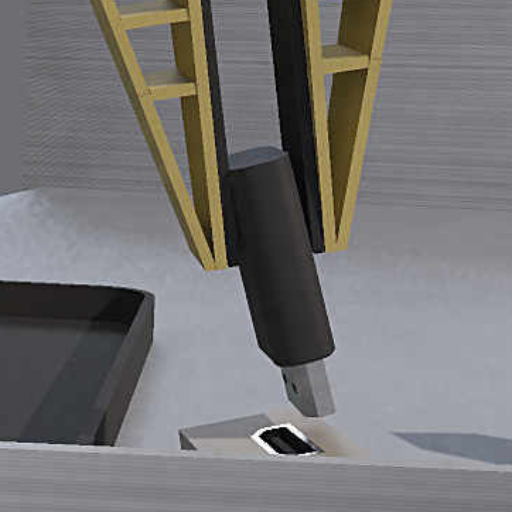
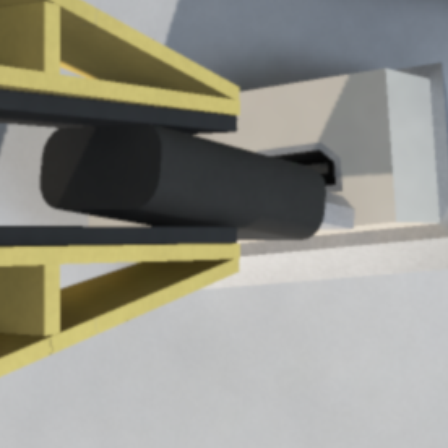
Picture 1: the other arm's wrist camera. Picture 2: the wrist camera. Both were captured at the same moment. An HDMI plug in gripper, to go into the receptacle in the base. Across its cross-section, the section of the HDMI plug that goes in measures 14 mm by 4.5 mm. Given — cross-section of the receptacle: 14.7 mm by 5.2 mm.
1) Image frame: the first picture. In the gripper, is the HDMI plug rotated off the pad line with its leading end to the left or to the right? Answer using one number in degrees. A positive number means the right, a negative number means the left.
7
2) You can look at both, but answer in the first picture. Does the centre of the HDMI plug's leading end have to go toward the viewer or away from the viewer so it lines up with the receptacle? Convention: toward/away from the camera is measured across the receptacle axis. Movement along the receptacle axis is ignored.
Toward
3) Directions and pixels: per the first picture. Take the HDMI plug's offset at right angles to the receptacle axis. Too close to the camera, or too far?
Too far.
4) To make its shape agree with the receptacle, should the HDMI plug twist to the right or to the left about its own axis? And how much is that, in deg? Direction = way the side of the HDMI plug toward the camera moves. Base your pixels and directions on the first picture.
Right, 5°
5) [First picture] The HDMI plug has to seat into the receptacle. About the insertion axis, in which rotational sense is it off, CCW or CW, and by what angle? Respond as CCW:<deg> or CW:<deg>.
CW:5
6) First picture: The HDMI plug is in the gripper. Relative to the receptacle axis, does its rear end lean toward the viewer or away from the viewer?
Toward
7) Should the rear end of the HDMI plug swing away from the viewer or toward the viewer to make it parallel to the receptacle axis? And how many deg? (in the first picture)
Away, 2°
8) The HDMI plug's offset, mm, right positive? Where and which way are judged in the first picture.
4.6 mm
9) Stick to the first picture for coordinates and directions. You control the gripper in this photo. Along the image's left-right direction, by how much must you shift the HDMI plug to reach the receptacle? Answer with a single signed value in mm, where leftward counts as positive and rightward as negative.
+4.6 mm
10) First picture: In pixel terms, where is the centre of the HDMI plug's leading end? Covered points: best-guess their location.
[310, 405]
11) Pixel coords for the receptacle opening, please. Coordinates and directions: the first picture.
[284, 441]
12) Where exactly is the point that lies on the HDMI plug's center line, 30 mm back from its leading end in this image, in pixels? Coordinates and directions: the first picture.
[264, 220]
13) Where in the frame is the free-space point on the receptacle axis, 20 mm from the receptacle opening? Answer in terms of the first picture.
[266, 313]
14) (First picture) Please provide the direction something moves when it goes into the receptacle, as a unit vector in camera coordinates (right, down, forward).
[0.16, 0.98, 0.13]
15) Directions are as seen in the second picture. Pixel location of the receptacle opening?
[290, 171]
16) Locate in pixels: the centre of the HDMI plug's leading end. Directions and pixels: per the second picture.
[312, 213]
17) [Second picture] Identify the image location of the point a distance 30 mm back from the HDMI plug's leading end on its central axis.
[161, 180]
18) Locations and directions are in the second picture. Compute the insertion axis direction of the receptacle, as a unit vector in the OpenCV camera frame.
[0.43, 0.01, 0.90]
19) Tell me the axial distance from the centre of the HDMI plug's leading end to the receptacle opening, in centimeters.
0.33 cm
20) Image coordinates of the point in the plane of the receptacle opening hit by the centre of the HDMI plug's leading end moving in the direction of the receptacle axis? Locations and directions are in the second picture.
[325, 213]
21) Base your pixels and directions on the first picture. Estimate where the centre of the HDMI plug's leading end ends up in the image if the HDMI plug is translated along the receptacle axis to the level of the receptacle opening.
[312, 425]
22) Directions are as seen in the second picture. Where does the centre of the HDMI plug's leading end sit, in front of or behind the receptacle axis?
In front
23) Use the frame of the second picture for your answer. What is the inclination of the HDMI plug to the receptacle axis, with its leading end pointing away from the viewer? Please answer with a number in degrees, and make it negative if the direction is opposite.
-1
